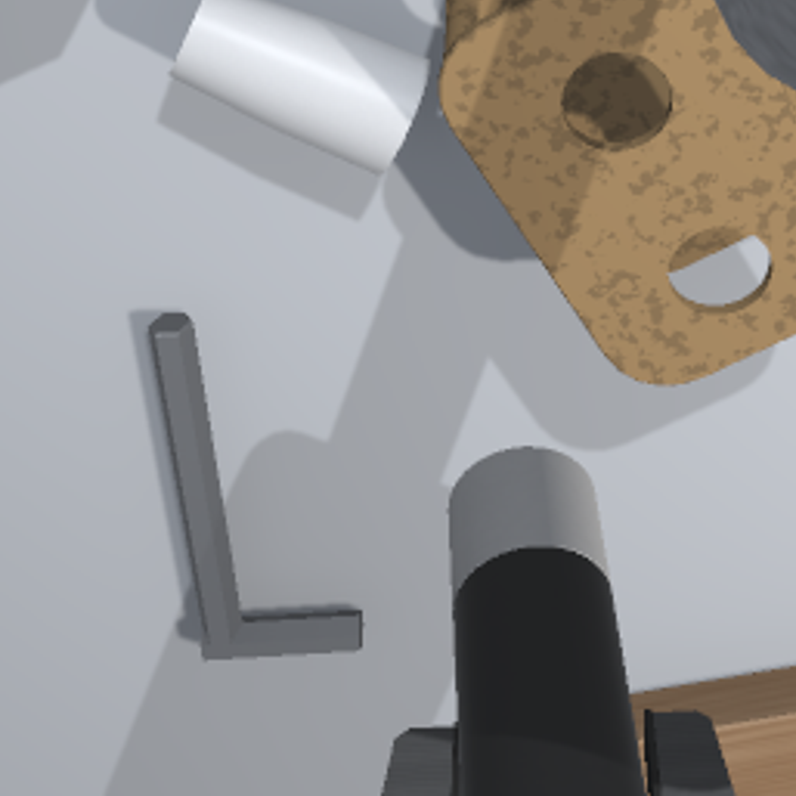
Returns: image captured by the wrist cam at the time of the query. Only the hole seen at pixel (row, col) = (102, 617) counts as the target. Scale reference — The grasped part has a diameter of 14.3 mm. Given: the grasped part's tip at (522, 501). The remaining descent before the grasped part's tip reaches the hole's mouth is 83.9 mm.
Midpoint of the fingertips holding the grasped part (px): (554, 738)
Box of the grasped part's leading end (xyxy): [448, 443, 594, 557]
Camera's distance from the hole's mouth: 22.2 cm
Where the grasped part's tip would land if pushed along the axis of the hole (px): (515, 101)
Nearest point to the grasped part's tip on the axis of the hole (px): (676, 500)

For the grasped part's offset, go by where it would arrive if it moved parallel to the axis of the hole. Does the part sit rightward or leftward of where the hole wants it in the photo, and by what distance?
Leftward, 15.0 mm

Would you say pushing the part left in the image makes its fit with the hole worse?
Yes

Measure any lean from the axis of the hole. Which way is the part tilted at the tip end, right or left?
Left

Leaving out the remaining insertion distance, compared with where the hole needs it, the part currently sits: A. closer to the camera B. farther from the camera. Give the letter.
A

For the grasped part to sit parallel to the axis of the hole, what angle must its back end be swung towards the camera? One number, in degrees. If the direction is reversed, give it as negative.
0
